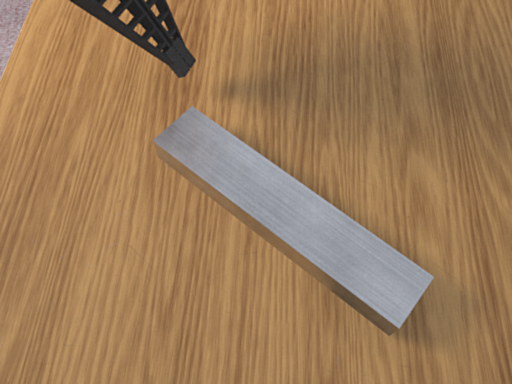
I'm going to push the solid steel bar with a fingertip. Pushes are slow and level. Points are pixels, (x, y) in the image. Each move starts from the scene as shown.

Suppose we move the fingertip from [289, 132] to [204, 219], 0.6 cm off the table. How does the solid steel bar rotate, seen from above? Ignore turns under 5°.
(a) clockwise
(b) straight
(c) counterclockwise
c

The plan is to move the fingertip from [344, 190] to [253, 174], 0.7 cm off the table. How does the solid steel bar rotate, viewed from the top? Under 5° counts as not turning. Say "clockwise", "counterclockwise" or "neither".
counterclockwise

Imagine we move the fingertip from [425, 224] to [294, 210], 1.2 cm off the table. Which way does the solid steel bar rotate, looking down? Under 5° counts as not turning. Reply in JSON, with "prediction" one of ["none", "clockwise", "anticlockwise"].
{"prediction": "clockwise"}

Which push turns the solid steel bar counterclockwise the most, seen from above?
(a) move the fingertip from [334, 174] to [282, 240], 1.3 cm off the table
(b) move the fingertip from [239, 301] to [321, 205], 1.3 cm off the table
(b)

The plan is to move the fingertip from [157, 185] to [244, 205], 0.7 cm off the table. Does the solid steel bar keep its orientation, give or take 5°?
No.

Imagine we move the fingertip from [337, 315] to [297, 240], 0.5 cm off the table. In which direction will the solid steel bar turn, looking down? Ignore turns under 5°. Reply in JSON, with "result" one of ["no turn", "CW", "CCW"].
{"result": "CCW"}
